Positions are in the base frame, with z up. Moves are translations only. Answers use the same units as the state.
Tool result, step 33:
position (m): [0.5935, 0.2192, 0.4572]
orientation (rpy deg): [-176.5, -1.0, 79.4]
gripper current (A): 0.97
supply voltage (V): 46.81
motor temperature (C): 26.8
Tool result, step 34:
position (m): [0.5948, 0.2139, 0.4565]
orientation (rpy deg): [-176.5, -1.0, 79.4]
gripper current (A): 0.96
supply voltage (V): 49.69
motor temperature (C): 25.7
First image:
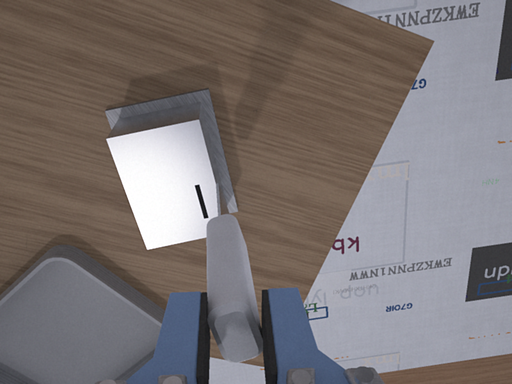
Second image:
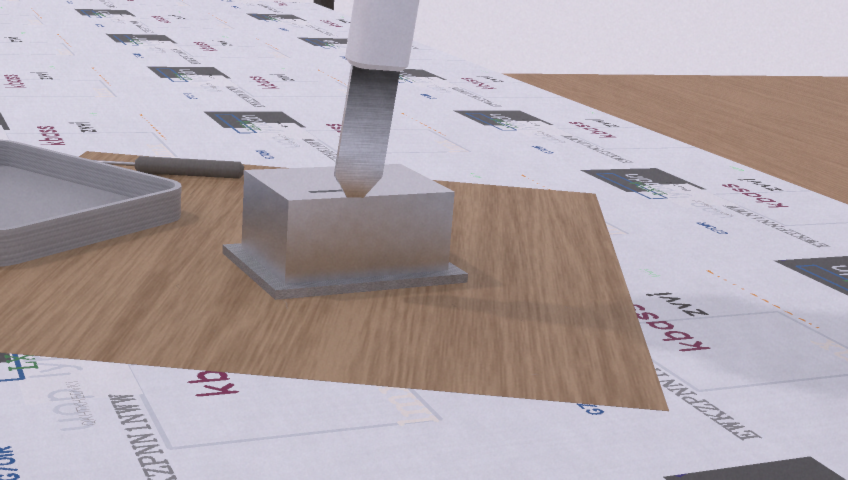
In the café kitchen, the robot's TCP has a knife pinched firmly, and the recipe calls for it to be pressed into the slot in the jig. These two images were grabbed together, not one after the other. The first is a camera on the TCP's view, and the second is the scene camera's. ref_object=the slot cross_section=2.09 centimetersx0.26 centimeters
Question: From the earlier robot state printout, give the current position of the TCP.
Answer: [0.5948, 0.2139, 0.4565]
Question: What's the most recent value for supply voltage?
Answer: 49.69 V
